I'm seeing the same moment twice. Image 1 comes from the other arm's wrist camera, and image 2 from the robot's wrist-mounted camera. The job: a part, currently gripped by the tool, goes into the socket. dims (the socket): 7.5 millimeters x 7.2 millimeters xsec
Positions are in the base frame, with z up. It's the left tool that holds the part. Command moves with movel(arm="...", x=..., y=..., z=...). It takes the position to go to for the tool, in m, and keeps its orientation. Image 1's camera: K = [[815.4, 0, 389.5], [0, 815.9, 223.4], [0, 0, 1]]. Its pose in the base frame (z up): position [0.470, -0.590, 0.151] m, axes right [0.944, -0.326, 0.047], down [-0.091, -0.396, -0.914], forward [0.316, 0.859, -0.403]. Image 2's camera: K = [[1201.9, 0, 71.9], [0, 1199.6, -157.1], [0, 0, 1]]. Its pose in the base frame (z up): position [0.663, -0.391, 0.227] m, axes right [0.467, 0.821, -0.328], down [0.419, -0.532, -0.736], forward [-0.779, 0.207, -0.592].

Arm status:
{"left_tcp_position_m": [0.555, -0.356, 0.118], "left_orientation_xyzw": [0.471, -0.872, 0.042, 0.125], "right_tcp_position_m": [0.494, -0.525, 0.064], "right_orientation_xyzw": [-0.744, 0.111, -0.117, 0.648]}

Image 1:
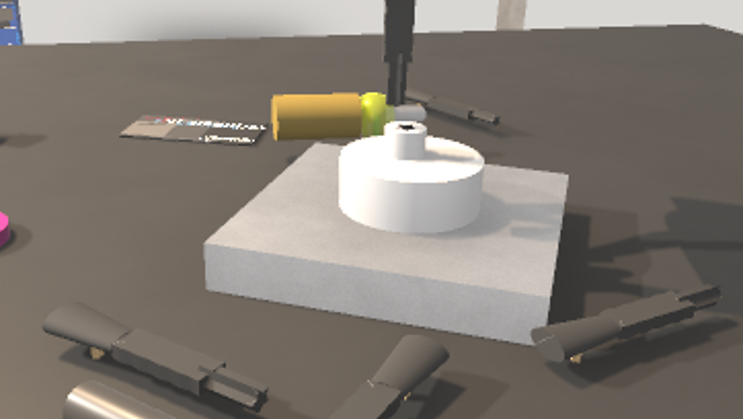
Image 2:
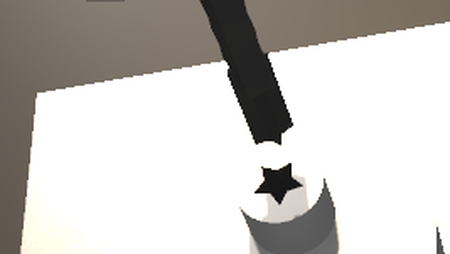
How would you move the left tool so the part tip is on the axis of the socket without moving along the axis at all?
movel(arm="left", x=0.558, y=-0.359, z=0.118)
